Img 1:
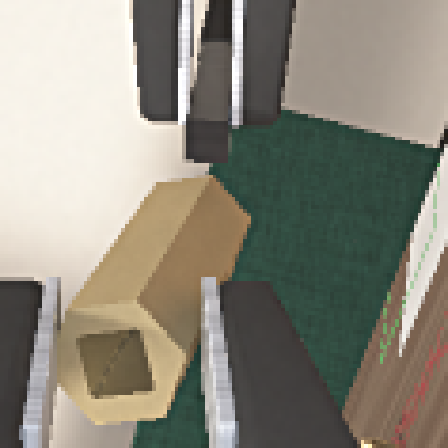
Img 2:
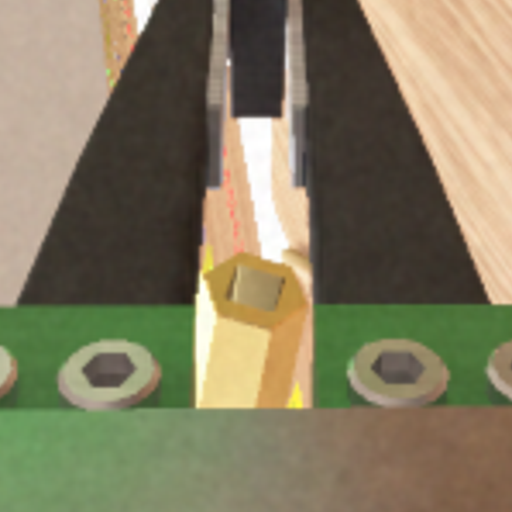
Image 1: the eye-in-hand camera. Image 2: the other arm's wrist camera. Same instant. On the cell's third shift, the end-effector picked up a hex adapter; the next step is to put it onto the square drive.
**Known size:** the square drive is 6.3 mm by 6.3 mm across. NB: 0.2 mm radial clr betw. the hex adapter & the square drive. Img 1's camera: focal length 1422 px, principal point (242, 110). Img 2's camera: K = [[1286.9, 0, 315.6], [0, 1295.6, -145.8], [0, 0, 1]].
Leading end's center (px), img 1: (195, 225)
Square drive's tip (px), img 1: (206, 141)
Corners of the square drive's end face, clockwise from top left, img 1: (184, 119), (229, 121), (227, 163), (184, 161)
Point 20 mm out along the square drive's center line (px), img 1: (199, 187)
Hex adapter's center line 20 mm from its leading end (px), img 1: (159, 288)
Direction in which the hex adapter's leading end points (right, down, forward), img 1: [0.17, -0.27, 0.95]
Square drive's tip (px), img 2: (257, 103)
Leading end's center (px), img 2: (255, 288)
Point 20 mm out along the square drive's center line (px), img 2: (255, 236)
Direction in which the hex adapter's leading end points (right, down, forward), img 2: [0.17, -0.90, -0.40]
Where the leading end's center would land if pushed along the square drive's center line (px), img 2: (257, 94)
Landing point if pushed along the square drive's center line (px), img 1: (206, 153)
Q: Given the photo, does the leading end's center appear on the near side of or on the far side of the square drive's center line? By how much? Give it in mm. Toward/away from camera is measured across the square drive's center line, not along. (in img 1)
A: Far side, 2 mm
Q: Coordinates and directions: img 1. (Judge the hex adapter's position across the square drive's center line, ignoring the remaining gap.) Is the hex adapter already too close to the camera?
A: No
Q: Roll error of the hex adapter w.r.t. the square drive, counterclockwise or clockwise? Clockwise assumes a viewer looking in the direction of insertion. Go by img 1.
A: Counterclockwise
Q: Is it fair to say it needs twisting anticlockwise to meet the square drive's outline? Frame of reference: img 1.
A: No
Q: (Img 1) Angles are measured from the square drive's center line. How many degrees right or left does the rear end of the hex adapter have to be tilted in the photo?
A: 8.3° right.
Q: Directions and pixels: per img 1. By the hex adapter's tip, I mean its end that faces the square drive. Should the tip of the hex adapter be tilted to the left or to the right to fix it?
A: The tip should be tilted to the left.
